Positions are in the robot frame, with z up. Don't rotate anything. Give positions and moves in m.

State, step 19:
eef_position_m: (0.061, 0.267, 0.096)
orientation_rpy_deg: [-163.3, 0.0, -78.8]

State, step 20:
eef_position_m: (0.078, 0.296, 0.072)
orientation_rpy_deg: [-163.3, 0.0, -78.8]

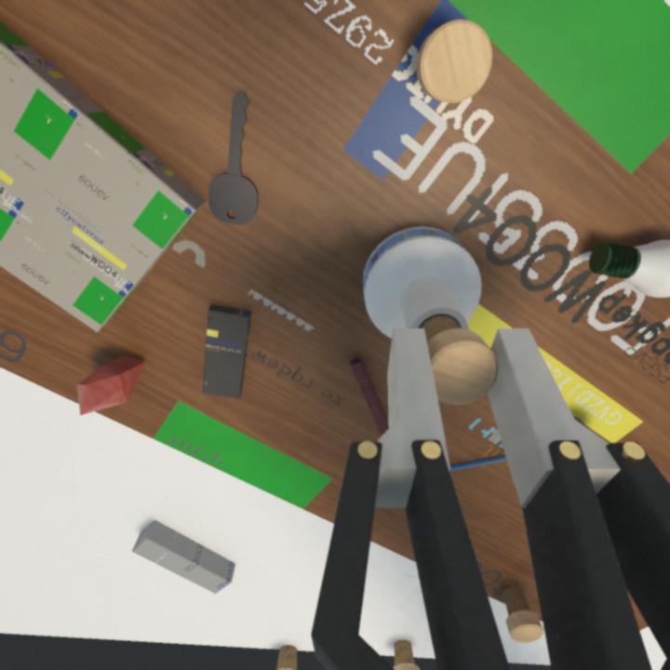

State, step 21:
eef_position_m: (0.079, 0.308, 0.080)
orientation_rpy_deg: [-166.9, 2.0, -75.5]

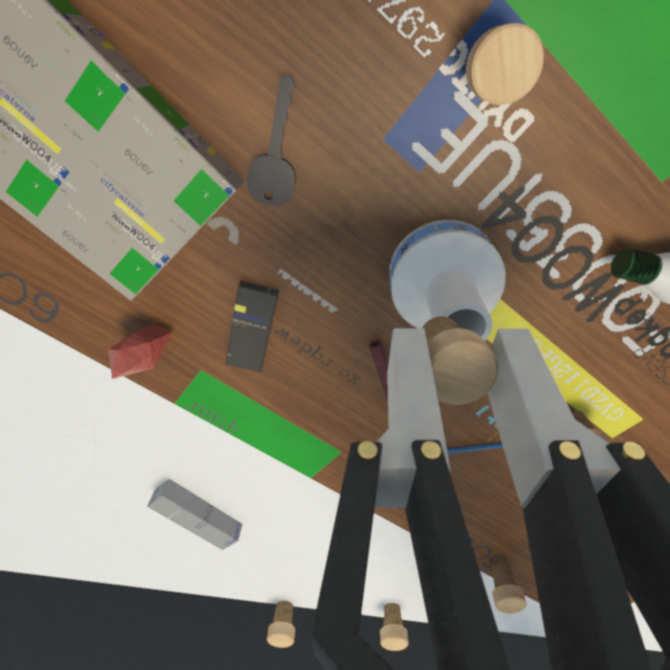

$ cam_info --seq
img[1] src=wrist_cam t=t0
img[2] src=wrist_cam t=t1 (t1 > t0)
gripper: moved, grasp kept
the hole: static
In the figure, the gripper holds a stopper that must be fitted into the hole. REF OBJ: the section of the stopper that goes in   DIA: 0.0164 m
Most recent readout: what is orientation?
[-166.9, 2.0, -75.5]

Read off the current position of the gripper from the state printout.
(0.079, 0.308, 0.080)

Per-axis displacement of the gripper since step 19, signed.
(0.018, 0.041, -0.016)
